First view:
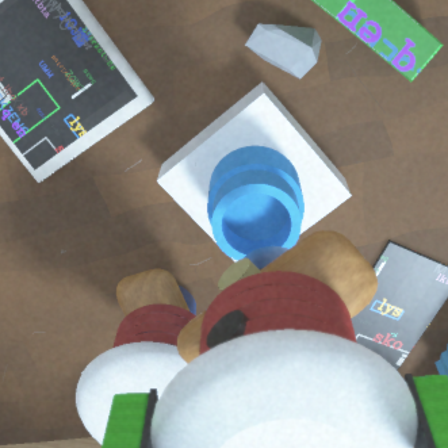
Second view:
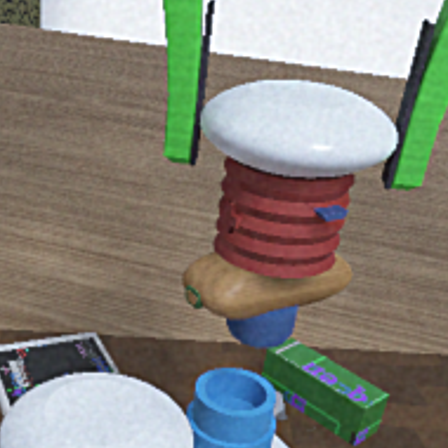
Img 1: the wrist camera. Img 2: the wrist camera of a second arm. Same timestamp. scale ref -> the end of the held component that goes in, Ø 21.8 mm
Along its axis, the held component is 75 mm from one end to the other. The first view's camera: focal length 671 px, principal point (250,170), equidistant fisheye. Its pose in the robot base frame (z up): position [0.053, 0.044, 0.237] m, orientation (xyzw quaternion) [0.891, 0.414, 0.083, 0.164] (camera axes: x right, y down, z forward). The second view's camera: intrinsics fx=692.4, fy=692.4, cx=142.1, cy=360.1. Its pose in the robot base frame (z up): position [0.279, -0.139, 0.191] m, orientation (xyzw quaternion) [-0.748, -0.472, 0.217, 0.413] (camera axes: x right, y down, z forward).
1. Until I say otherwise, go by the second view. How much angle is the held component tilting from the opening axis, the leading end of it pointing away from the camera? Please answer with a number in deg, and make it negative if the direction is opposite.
0
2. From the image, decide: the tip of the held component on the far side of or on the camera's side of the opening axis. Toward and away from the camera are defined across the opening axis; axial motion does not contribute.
camera's side
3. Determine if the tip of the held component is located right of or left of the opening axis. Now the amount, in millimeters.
right, 3.8 mm
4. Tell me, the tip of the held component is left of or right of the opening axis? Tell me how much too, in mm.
right, 3.8 mm
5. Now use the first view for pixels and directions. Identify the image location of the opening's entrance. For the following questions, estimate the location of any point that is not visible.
(256,225)
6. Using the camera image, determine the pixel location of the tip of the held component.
(272,275)
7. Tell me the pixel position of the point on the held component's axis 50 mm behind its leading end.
(281,390)
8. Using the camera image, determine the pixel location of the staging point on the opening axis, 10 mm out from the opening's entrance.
(257,239)
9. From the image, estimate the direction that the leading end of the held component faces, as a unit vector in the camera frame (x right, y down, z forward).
[-0.01, -0.36, 0.93]
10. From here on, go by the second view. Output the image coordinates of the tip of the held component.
(258,332)
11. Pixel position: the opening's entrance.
(235,391)
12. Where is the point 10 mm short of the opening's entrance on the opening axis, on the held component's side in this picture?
(239,367)
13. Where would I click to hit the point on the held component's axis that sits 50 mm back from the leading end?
(286,183)
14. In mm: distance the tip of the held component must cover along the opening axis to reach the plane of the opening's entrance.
26.9 mm
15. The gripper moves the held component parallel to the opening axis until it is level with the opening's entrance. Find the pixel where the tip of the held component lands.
(245,397)
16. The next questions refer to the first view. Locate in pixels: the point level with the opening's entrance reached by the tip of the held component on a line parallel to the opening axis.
(268,232)
